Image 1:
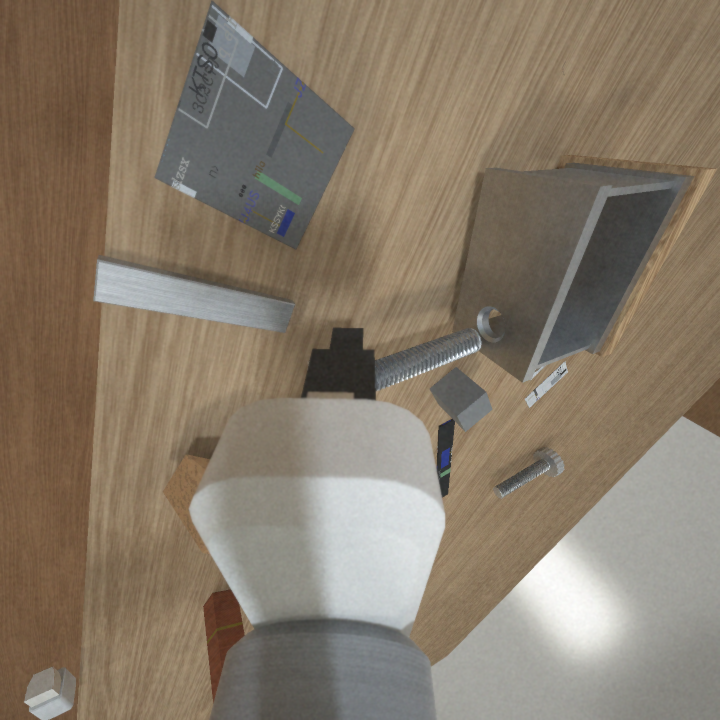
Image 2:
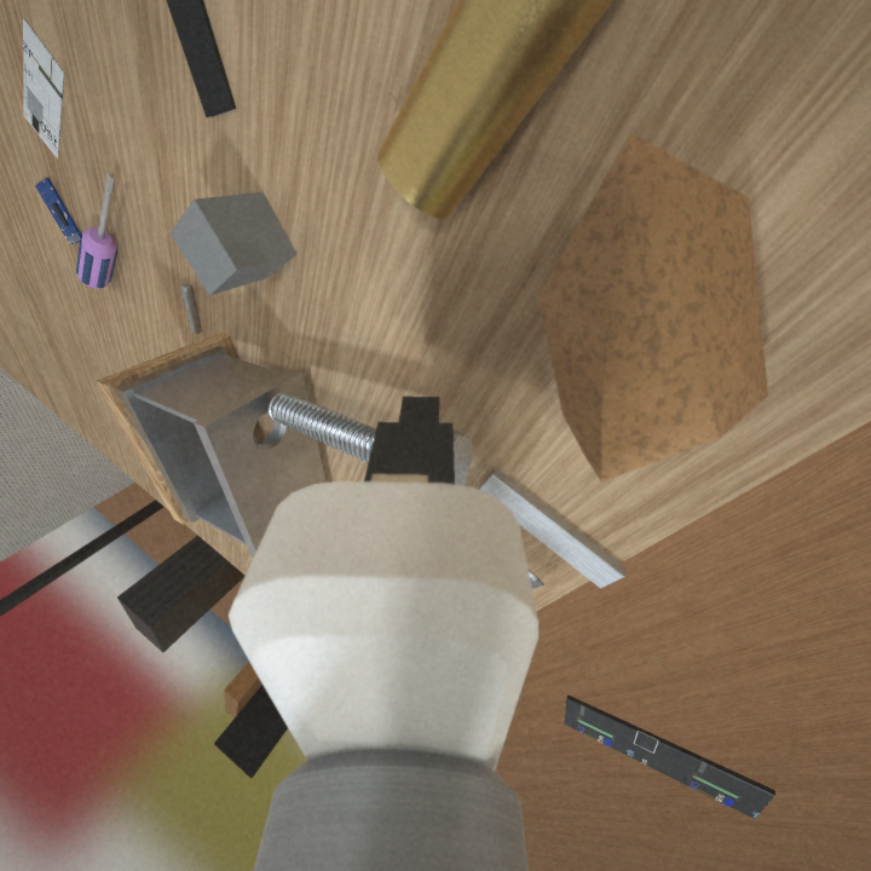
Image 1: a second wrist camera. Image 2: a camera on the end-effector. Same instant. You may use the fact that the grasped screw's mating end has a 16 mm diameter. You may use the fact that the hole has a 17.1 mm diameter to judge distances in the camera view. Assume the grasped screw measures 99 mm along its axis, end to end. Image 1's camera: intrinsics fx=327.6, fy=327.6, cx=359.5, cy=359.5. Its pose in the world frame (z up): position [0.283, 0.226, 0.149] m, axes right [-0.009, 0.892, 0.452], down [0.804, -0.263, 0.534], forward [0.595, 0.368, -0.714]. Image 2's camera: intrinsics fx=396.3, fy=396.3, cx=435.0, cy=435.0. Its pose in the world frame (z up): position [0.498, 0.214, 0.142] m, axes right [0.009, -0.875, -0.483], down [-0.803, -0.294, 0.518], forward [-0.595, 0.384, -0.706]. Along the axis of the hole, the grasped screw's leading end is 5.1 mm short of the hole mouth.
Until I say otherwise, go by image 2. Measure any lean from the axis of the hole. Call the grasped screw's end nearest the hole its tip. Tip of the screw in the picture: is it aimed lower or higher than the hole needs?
higher

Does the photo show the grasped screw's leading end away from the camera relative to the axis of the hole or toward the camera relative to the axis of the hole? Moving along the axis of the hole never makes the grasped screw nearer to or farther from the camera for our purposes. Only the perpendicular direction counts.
toward

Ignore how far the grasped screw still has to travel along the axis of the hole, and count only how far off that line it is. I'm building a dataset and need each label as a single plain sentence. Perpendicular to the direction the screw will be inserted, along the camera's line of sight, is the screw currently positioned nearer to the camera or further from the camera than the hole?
It is positioned nearer to the camera.

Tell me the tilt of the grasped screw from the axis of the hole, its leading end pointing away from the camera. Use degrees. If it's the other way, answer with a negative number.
2

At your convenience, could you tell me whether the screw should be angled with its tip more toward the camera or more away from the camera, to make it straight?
Toward

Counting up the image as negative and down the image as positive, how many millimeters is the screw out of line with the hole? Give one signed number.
-13.0 mm
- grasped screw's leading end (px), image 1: (471,340)
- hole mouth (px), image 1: (490,324)
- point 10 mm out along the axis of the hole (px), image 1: (477,328)
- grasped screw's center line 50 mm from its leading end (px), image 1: (404,364)
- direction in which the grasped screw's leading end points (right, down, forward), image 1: [0.86, -0.29, 0.41]
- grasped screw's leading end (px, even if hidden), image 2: (281,406)
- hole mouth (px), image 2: (270,430)
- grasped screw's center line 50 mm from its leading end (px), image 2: (356,439)
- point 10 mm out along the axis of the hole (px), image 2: (284,435)
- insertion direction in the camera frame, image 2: [-0.88, -0.29, 0.38]
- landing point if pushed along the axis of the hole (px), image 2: (273,404)
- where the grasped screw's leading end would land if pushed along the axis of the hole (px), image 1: (478,338)
